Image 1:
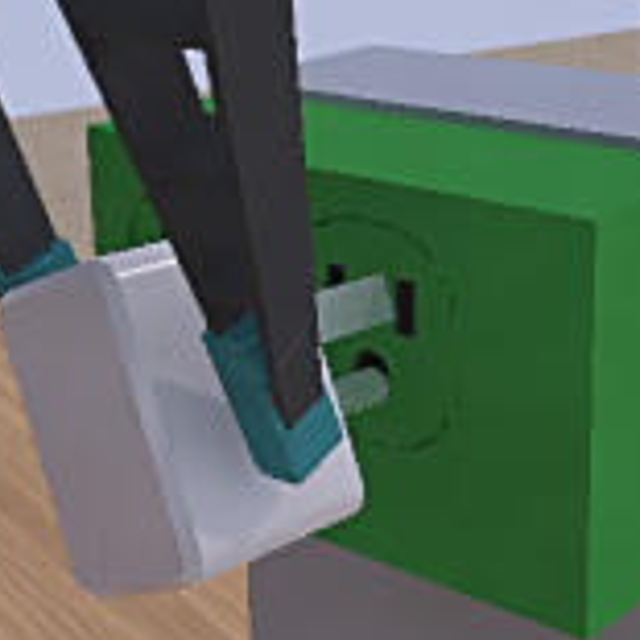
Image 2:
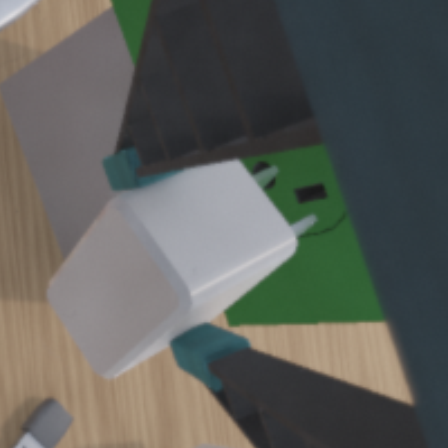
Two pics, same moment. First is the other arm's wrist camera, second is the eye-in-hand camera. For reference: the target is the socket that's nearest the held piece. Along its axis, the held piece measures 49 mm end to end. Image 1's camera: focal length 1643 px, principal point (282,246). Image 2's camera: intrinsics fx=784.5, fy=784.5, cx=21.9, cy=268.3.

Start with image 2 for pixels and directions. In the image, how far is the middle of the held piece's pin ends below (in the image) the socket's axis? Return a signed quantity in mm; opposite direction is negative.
8
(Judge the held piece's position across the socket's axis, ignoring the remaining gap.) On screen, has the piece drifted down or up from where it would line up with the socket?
Down
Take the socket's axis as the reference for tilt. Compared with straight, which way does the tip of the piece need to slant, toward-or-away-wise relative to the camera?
Toward the camera
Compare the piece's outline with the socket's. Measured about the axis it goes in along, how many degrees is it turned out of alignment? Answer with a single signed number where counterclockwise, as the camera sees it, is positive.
+24 degrees
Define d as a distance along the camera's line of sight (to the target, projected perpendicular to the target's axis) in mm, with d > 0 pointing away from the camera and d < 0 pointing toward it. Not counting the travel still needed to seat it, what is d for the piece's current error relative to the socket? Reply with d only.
-2
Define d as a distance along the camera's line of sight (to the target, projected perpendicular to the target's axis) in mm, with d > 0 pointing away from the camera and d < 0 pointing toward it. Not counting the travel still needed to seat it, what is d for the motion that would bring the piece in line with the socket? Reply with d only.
2
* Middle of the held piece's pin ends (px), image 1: (363,342)
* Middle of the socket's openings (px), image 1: (370,333)
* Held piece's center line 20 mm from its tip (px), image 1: (261,377)
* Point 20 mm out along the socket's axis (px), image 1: (273,373)
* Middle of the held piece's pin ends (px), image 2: (274,213)
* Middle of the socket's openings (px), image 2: (283,170)
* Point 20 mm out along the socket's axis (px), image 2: (219,199)
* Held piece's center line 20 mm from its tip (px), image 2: (211,245)
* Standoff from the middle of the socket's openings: 10 mm
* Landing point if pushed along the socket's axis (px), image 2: (304,198)
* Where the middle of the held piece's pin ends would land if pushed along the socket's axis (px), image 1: (409,323)
